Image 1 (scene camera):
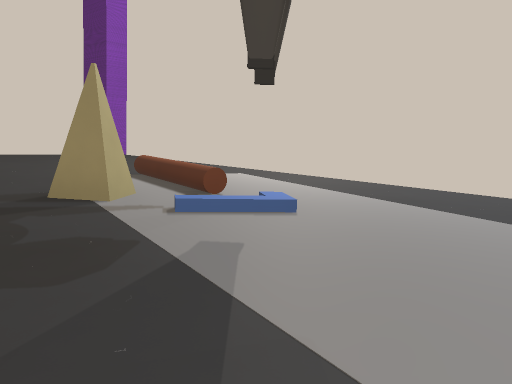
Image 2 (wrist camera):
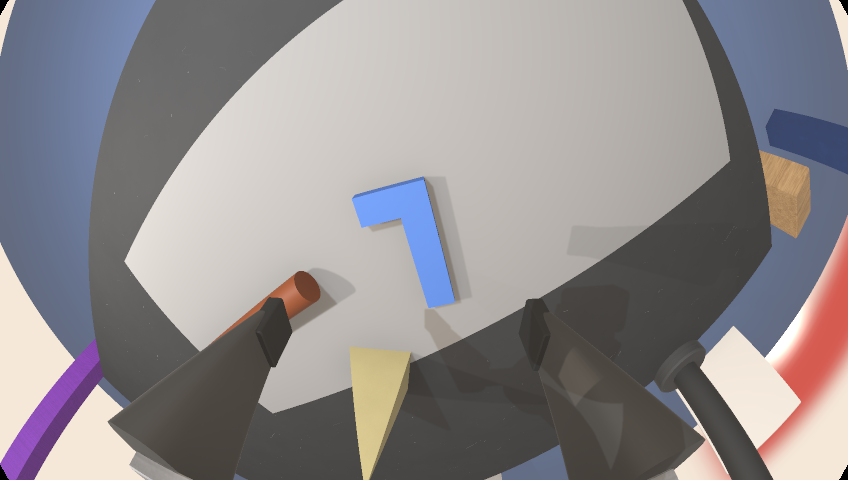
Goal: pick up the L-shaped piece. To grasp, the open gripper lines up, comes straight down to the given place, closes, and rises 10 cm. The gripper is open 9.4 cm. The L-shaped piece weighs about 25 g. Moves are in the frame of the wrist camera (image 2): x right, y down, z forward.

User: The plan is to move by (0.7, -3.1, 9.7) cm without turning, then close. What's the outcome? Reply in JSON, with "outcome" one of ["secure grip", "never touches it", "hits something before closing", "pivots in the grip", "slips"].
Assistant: {"outcome": "secure grip"}

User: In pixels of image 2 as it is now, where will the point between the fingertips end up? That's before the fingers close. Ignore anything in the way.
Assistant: (421, 239)

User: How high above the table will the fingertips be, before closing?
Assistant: 0.6 cm
